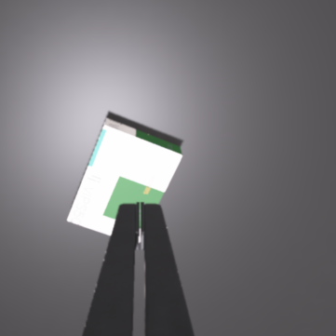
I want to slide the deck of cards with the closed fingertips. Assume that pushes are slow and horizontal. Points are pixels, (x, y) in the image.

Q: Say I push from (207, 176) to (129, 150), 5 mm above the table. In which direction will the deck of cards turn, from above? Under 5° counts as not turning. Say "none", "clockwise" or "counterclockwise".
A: counterclockwise
